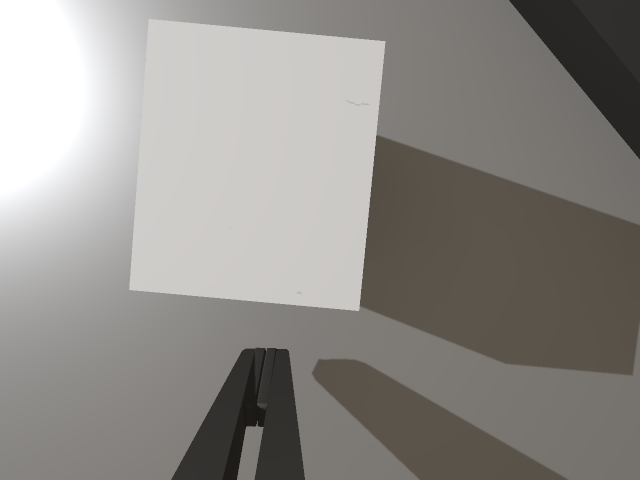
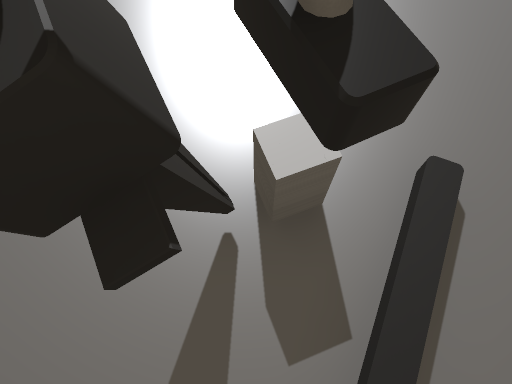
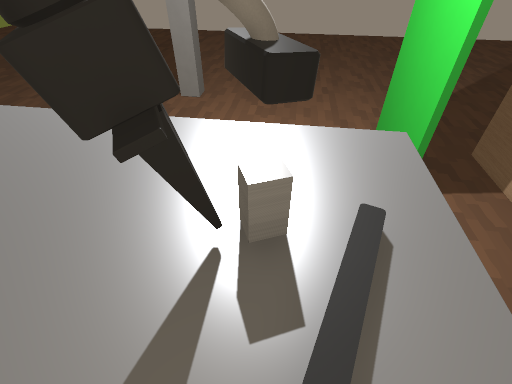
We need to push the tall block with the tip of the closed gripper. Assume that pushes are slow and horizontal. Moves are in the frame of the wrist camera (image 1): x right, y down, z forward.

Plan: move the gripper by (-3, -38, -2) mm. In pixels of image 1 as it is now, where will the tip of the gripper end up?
(254, 190)

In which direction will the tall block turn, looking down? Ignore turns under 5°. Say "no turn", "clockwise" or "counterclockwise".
clockwise

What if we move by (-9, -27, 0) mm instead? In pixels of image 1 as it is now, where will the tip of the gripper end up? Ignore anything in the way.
(227, 237)
